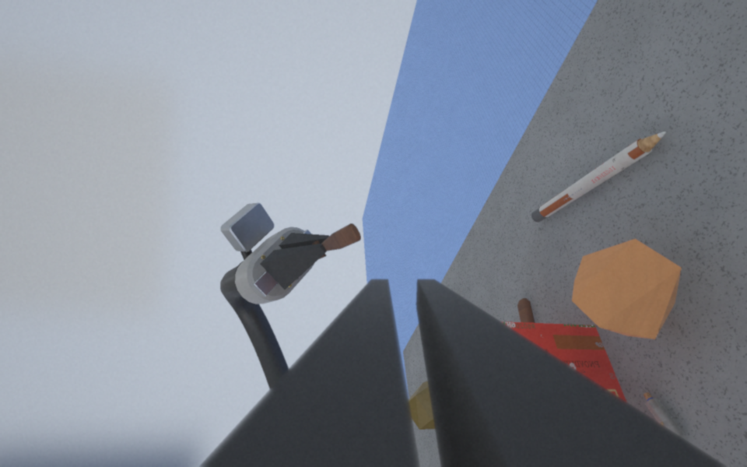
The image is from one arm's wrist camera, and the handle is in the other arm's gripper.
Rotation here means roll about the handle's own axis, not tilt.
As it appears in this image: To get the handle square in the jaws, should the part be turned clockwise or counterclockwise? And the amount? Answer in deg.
16° counterclockwise
